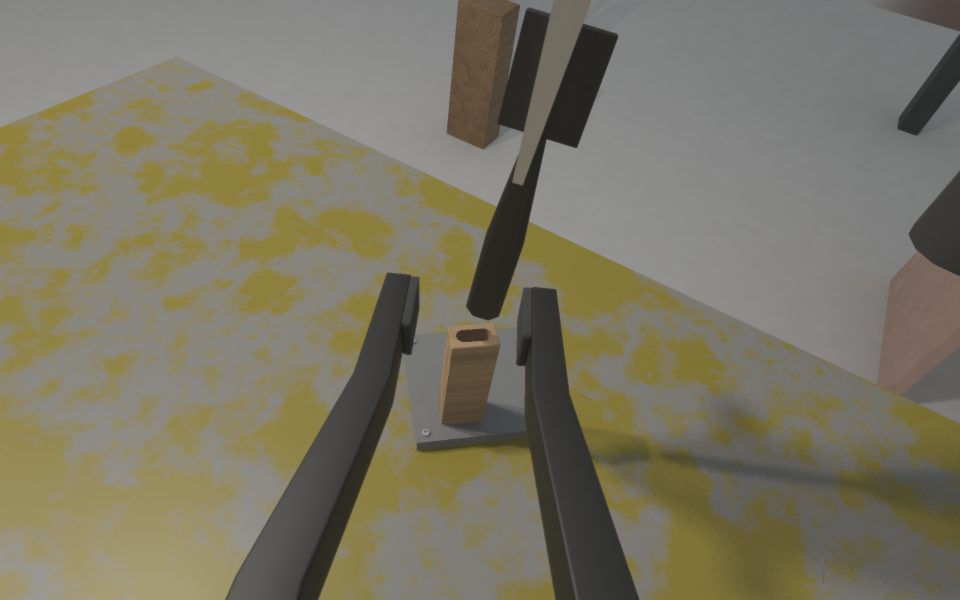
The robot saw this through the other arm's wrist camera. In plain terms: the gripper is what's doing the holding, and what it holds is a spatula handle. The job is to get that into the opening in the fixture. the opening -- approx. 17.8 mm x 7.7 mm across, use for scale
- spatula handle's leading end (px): (481, 315)
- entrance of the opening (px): (473, 335)
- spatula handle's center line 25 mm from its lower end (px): (492, 277)
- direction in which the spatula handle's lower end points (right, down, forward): [-0.20, 0.70, 0.69]
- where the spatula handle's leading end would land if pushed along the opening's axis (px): (477, 335)
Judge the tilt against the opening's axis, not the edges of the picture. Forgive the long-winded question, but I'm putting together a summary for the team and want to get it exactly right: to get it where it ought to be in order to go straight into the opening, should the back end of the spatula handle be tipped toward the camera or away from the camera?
Toward
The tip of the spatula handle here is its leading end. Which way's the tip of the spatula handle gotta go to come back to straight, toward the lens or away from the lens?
Away
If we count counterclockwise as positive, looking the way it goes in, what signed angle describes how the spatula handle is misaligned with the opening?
-25°
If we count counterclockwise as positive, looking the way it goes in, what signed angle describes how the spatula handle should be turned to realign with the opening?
25°
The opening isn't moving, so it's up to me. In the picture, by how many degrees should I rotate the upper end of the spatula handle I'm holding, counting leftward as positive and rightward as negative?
5°
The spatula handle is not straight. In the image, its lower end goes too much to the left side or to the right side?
left
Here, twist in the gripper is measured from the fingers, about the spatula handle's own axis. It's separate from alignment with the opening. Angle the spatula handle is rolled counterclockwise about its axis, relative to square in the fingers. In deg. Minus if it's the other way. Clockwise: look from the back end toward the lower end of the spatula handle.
0
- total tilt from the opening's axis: 6°
